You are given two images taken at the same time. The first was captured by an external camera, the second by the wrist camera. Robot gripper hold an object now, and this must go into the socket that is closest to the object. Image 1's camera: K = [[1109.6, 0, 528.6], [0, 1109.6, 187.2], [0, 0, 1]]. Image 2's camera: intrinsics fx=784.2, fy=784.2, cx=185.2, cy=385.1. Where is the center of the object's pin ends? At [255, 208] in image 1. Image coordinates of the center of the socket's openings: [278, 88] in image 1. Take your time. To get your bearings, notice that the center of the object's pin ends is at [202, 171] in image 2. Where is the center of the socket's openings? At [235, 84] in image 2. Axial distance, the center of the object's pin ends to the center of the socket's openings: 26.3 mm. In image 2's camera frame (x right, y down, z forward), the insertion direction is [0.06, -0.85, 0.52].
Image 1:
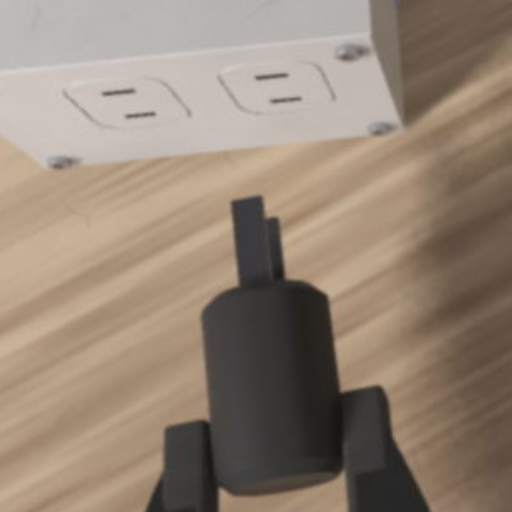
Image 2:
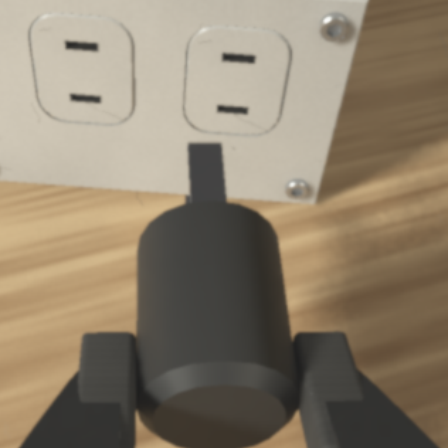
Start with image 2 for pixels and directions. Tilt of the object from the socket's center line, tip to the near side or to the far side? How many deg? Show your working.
If it were straight, the object would be seen about 43° from end-on
It's seen about 40° from end-on
Its back end leans 43 - 40 = 3° to the near side, so its tip points to the far side
=> 3° to the far side

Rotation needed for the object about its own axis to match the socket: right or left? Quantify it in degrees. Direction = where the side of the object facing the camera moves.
1° right

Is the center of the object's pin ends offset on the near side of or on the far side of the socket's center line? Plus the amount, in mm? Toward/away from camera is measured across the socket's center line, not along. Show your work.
Image 2: tip at [202, 171], socket at [235, 84]
Image 1: tip at [255, 208], socket at [278, 88]
Let g be the gap along the axis, d the offset away from image 2's camera, and s the offset to the right in image 2
s ≈ -5.7 mm
In image 2 it looks 15.6 mm out along the axis: 0.61 g + 0.79 d + 0.02 s = 15.6
In image 1 it looks 24.5 mm out along the axis: 0.91 g + 0.39 d - 0.1 s = 24.5
Solving: g = 26.6 mm, d = -0.6 mm
=> 0.6 mm to the near side

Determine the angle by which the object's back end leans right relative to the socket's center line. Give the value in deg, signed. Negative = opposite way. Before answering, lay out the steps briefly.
Tip at [202, 171]
50 mm back along its center line: [216, 386]
If it were straight, that would be at [188, 395]
The difference has a component of 27.9 px right
At about 6.38 px/mm, that's 27.9 / 6.38 = 4.4 mm
Its back end leans asin(4.4 / 50) = 5° that way, so its tip points left
=> 5

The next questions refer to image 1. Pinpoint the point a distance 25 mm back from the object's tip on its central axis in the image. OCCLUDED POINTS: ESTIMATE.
[267, 325]

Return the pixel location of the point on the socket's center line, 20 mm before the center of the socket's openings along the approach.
[282, 177]

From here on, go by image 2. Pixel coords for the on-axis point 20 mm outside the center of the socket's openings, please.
[233, 151]

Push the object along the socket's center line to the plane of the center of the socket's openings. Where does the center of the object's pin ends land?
[208, 82]

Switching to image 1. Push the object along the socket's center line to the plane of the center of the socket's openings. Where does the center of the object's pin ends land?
[252, 91]
